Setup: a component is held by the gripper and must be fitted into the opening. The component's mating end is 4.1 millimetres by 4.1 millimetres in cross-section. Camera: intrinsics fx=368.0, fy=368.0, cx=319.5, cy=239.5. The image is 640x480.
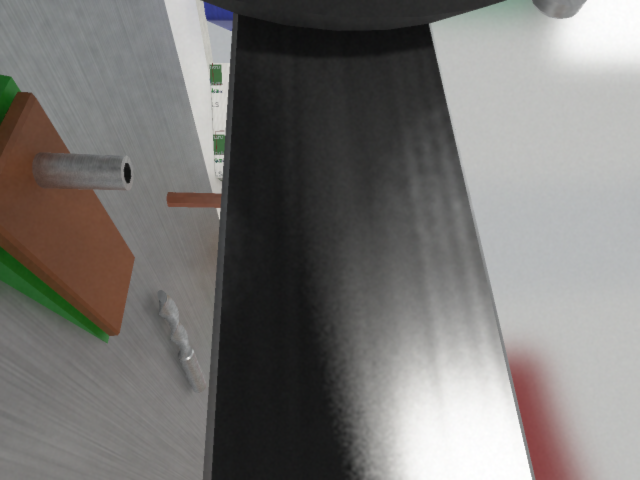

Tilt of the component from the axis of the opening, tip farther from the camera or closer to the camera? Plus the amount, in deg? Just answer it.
0 degrees

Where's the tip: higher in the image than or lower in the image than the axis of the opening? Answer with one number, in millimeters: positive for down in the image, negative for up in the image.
6.0

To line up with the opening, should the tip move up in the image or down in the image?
Up

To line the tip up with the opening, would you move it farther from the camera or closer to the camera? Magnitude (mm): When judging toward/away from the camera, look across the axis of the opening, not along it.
23.0 mm closer
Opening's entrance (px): (127, 173)
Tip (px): (168, 199)
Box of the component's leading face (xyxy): [166, 192, 170, 206]
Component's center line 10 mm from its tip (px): (205, 200)
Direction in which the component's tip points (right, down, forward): [-0.99, -0.01, -0.16]
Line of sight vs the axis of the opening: 72 degrees

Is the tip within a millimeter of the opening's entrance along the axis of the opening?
No
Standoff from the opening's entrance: 2.7 mm
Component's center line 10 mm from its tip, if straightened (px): (205, 200)
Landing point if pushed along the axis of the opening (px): (158, 199)
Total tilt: 0 degrees
